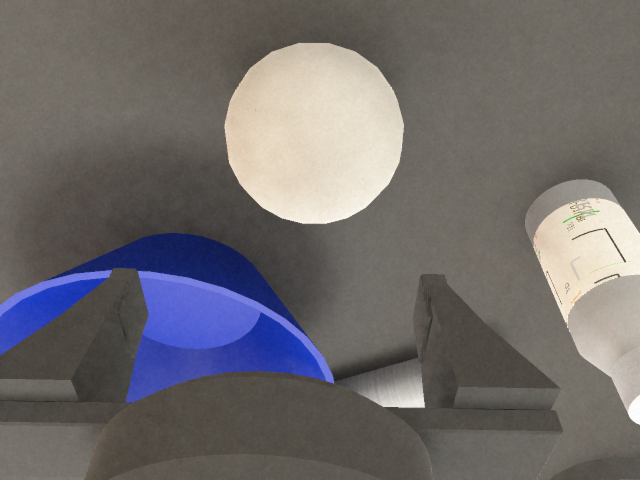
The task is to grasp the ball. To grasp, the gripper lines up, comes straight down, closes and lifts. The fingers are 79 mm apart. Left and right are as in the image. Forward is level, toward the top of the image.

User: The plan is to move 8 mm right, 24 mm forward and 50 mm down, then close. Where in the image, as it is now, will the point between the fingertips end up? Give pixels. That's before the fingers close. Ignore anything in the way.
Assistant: (310, 134)

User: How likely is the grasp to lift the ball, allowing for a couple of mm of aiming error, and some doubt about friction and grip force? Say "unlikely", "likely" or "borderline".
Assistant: unlikely
